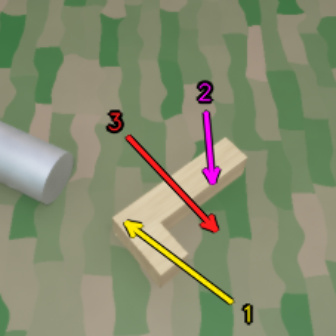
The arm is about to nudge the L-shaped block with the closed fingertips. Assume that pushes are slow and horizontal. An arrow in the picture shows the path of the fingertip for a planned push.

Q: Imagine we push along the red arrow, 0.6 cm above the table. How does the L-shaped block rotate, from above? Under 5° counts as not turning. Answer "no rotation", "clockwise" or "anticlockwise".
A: clockwise
